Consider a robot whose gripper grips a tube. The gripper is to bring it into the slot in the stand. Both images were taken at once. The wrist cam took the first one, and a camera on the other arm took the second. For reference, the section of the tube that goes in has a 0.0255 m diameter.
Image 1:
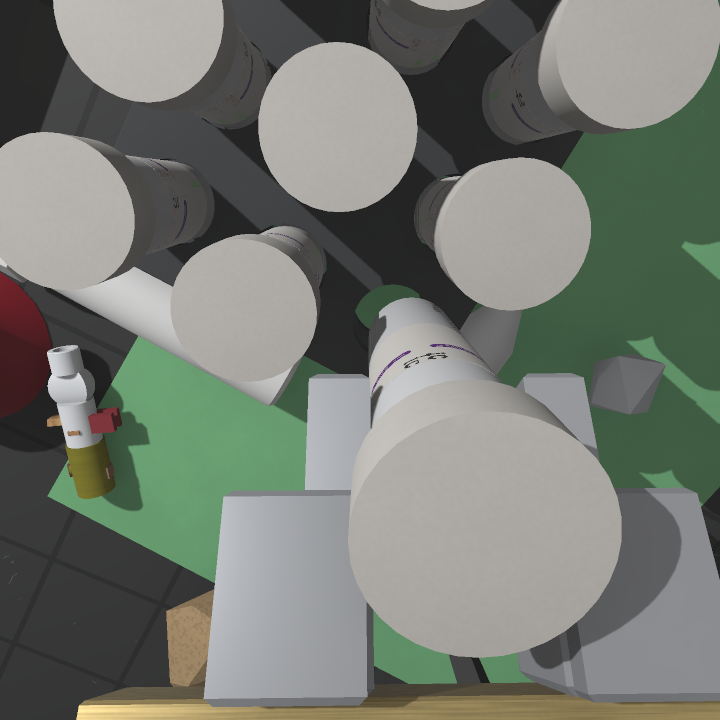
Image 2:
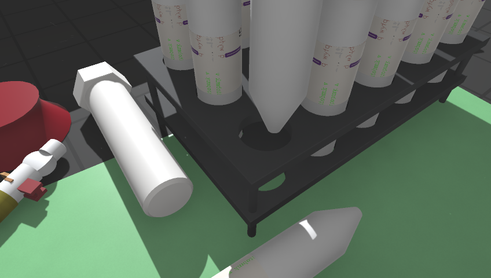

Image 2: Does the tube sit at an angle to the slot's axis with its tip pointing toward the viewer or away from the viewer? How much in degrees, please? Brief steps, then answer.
Tip at [274, 128]
50 mm back along its center line: [283, 28]
If it were straight, that would be at [283, 32]
The difference has a component of 3.9 px away from the viewer
At about 1.28 px/mm, that's 3.9 / 1.28 = 3.0 mm
Its tail end leans asin(3.0 / 50) = 3° that way, so its tip points toward the viewer
So: Toward, 3 degrees

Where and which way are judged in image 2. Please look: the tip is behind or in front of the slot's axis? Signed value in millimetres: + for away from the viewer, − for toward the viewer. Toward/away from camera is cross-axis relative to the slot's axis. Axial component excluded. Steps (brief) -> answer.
Image 2: tip at [274, 128], slot at [265, 130]
Image 1: tip at [405, 325], slot at [392, 323]
Let g be the gap along the axis, d the offset away from image 2's camera, and s the offset to the right in image 2
s ≈ 4.2 mm
In image 2 it looks 1.1 mm out along the axis: 0.71 g + 0.7 d - 0.01 s = 1.1
In image 1 it looks 1.8 mm out along the axis: 0.25 g - 0.97 d - 0.05 s = 1.8
Solving: g = 2.9 mm, d = -1.3 mm
So: -1.3

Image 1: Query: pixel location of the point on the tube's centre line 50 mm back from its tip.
[419, 362]

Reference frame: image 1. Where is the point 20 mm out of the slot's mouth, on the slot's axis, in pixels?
[396, 339]

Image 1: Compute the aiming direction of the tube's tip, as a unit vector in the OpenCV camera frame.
[0.00, -0.22, 0.98]

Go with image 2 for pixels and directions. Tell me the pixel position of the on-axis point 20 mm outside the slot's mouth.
[267, 99]

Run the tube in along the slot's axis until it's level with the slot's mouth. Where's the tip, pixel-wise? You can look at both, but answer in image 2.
[273, 133]

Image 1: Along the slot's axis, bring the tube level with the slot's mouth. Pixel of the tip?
[405, 323]
